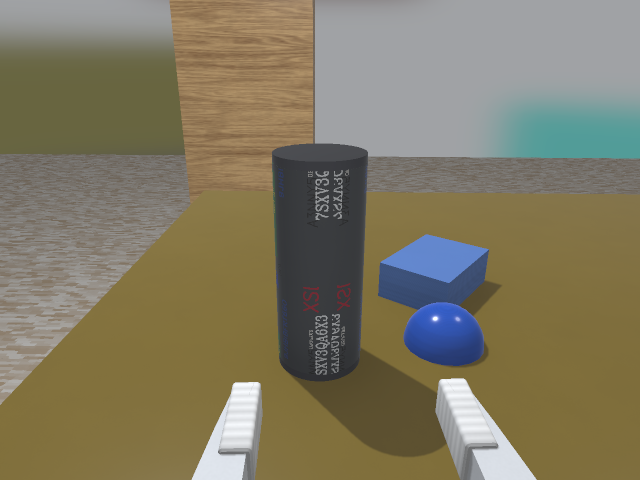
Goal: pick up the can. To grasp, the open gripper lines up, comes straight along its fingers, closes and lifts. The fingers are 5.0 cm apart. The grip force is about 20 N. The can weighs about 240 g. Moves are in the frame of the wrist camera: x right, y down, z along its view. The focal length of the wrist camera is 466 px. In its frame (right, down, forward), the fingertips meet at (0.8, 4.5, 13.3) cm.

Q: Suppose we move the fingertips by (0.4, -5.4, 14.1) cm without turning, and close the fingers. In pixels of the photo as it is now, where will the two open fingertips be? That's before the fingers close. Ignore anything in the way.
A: (297, 225) and (382, 224)

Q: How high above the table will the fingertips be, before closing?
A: 9.1 cm

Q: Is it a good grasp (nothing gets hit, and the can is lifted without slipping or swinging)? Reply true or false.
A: false
